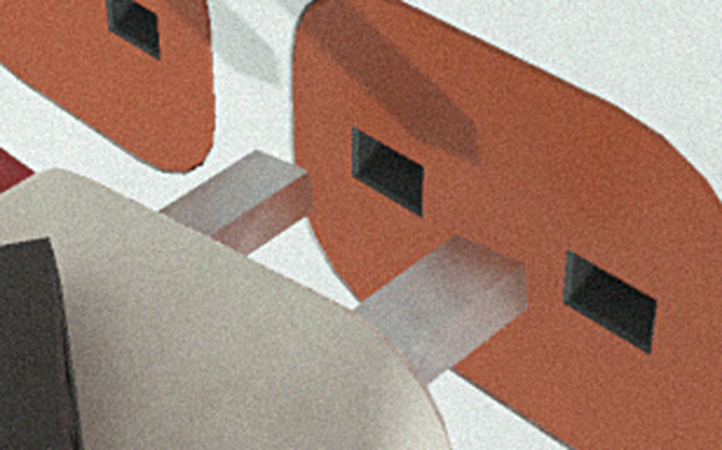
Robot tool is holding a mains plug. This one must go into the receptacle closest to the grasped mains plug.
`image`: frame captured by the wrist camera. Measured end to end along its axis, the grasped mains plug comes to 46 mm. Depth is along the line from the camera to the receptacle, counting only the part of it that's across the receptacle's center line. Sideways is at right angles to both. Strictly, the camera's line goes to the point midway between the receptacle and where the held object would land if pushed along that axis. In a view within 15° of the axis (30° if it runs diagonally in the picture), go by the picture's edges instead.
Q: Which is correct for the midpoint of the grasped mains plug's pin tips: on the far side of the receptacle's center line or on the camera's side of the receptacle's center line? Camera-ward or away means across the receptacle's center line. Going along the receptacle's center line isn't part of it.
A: Far side

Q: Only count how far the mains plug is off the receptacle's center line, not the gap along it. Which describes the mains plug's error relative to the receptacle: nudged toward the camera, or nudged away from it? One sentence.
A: It's nudged away from the camera.

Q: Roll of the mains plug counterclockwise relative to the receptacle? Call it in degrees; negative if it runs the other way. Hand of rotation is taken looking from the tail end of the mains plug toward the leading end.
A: 10

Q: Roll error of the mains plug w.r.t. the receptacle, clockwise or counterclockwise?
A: Counterclockwise

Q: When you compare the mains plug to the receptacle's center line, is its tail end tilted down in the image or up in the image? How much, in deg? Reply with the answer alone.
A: 0°

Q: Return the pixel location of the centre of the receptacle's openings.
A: (491, 233)

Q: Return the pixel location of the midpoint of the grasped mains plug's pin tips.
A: (386, 218)

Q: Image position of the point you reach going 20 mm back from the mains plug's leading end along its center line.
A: (204, 345)

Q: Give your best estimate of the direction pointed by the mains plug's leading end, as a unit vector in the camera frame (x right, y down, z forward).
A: [0.78, -0.40, 0.48]

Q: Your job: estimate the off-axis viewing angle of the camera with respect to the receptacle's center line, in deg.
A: 53

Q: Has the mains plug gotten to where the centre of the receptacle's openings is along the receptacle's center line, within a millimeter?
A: No

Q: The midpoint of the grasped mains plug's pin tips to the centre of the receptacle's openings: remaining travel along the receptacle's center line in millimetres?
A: 6.0 mm

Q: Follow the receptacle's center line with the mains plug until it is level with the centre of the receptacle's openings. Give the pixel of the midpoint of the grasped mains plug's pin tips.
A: (435, 184)

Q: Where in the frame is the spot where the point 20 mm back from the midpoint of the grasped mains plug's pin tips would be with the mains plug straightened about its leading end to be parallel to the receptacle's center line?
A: (204, 345)

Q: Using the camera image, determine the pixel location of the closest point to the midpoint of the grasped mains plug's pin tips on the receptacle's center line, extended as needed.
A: (442, 269)
